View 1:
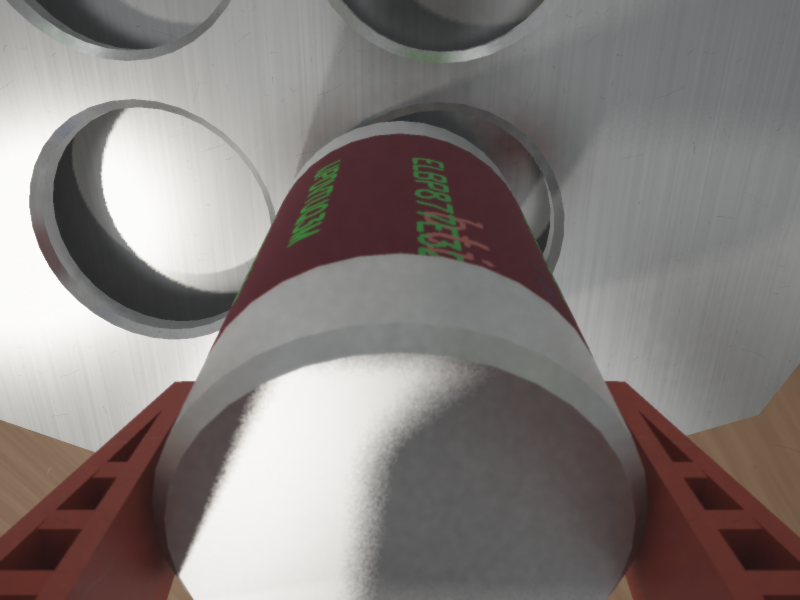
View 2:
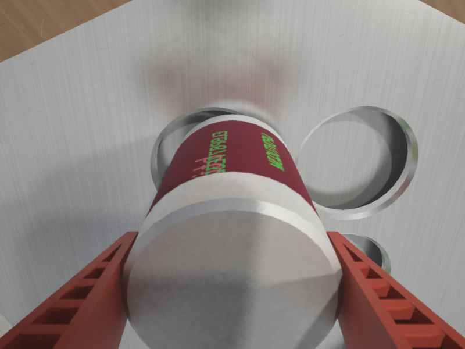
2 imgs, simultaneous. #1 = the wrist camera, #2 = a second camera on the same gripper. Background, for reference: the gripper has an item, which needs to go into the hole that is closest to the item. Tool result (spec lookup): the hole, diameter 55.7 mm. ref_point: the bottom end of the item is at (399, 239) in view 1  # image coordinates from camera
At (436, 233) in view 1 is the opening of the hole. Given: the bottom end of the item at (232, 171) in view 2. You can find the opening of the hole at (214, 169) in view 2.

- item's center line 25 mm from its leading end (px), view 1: (399, 288)
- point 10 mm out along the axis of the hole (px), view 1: (437, 247)
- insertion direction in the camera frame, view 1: [0.04, -0.41, 0.91]
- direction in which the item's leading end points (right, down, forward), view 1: [0.00, -0.47, 0.88]
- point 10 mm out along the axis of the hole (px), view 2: (213, 178)
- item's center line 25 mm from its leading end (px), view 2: (232, 194)
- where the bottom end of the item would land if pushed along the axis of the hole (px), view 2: (232, 168)
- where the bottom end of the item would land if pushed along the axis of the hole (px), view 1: (400, 233)
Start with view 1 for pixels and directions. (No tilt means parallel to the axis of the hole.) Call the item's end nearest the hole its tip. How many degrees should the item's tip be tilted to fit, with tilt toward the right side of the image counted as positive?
2°
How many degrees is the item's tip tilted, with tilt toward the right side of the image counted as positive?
-2°
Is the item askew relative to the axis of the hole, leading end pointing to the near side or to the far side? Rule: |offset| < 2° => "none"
near side
